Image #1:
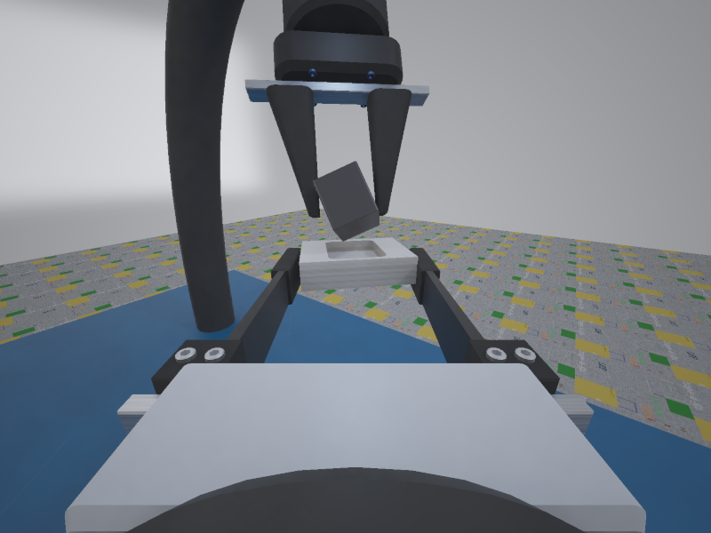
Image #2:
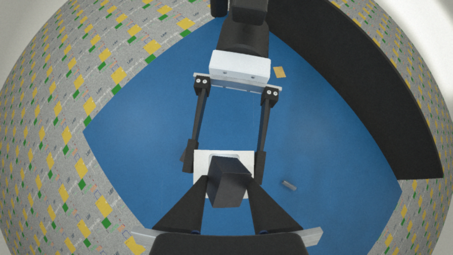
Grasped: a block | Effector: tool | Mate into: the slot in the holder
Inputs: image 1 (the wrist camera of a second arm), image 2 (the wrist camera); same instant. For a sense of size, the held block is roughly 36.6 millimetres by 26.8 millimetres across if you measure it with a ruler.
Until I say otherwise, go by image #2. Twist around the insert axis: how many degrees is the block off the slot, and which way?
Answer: 9°, clockwise
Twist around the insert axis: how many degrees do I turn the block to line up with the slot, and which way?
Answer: 9°, counterclockwise
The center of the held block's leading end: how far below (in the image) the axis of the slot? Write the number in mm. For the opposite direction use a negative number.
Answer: -2
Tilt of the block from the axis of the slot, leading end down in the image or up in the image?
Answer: up
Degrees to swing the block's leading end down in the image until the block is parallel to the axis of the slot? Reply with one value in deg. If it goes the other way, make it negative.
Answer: 26
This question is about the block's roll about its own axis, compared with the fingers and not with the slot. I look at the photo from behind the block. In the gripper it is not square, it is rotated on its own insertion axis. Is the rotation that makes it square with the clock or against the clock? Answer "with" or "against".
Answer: against
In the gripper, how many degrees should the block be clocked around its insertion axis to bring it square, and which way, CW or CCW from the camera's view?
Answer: 14° CCW
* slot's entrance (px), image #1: [353, 248]
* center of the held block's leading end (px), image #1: [358, 227]
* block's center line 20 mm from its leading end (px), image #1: [345, 197]
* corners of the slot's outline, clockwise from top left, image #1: [325, 242], [372, 240], [388, 256], [328, 259]
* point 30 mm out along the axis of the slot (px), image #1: [352, 198]
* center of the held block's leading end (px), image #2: [220, 173]
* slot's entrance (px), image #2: [223, 173]
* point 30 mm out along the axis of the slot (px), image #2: [224, 177]
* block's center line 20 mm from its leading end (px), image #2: [227, 184]
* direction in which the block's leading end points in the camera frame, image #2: [-0.32, -0.30, 0.90]
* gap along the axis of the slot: 13 mm
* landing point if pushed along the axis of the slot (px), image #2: [220, 172]
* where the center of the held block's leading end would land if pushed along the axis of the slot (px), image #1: [359, 248]
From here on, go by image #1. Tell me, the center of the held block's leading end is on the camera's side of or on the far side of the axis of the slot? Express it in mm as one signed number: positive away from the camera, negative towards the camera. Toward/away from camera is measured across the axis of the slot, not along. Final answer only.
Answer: -1
